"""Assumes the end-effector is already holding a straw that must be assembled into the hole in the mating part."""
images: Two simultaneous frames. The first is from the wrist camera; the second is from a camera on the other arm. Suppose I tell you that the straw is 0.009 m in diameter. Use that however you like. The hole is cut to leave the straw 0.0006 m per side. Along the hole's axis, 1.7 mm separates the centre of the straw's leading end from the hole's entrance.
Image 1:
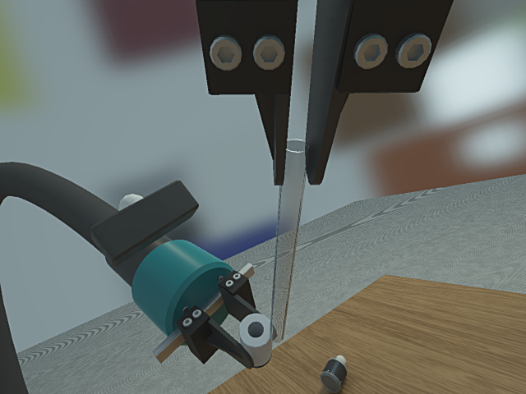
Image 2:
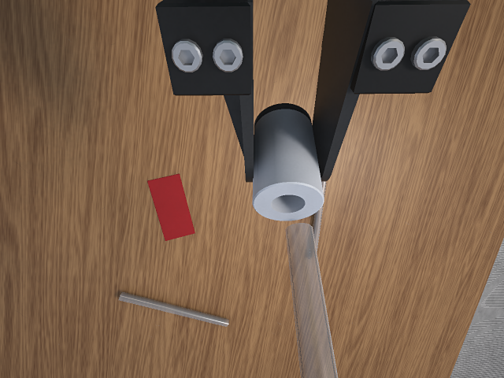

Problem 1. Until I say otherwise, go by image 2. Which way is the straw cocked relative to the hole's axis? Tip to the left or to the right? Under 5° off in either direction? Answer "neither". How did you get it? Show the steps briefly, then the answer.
Tip at (298,229)
30 mm back along its center line: (312,329)
If it were straight, that would be at (308,329)
The difference has a component of 4.4 px to the right
At about 3.77 px/mm, that's 4.4 / 3.77 = 1.2 mm
Its rear end leans asin(1.2 / 30) = 2° that way, so its tip points to the left
Answer: neither
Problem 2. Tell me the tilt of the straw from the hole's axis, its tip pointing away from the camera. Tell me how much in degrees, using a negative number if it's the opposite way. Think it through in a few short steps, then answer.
If it were straight, the straw would be seen about 63° from end-on
It's seen about 64° from end-on
Its rear end leans 64 - 63 = 1° further from the camera, so its tip points nearer to the camera
Answer: -1
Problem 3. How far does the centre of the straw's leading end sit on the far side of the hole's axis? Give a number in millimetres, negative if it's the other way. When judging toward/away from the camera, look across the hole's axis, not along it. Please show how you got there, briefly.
Image 2: tip at (298,229), hole at (287,204)
Image 1: tip at (276,335), hole at (255,329)
Let g be the gap along the axis, d the offset away from image 2's camera, and s the offset to the right in image 2
s ≈ 2.8 mm
In image 2 it looks 8.5 mm out along the axis: 0.85 g + 0.53 d - 0.01 s = 8.5
In image 1 it looks 12.5 mm across the axis (right is positive): 0.82 d + 0.58 s = 12.5
Solving: g = 1.8 mm, d = 13.3 mm
Answer: 13.3
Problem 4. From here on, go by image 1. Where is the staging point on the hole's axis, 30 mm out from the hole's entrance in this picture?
(254,305)
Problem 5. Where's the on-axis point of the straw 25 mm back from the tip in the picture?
(278,314)
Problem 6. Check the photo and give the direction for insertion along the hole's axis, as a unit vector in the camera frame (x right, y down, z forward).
[0.01, 0.76, 0.65]
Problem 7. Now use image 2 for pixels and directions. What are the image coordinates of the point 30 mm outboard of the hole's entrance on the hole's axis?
(295,312)
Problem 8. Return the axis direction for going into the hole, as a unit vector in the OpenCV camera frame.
[0.02, -0.81, 0.58]
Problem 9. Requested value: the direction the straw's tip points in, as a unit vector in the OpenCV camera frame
[-0.02, -0.81, 0.58]
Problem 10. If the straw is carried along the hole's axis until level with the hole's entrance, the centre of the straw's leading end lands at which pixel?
(298,224)
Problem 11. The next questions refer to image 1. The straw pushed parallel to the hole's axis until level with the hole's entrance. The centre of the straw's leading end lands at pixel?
(276,336)
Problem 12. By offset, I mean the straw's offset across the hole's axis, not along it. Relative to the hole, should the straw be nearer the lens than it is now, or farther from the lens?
Farther
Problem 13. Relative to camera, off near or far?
Near
